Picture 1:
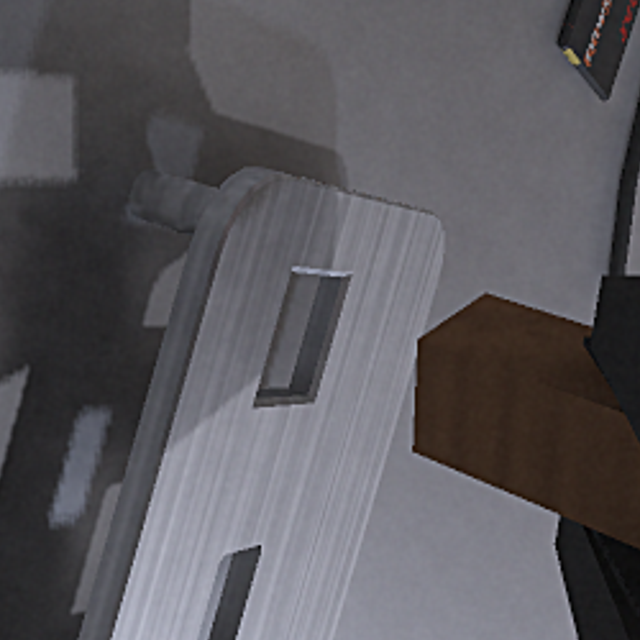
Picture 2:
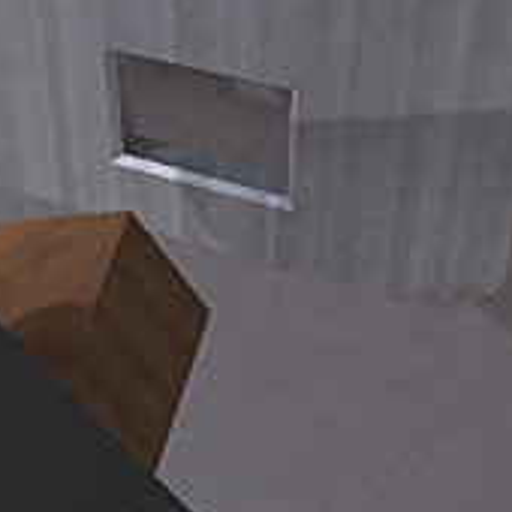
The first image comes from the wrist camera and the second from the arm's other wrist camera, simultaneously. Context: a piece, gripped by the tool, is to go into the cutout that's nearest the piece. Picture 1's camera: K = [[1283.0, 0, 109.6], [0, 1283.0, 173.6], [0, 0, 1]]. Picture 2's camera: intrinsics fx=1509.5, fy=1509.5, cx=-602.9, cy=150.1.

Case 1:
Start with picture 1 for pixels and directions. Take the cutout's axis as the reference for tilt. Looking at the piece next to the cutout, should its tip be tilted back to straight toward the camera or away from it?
Its tip should be tilted back toward the camera.

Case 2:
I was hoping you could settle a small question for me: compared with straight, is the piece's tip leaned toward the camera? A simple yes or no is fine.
No

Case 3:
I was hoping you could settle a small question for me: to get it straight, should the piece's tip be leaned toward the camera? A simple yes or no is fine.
Yes

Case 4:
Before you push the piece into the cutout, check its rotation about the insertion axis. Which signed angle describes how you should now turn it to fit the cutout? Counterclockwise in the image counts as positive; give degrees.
-26°

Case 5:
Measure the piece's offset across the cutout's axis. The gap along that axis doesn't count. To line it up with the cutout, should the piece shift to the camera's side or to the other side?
the camera's side

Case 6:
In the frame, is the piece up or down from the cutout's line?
It's up from the line in the frame.

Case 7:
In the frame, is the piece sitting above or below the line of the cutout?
Above
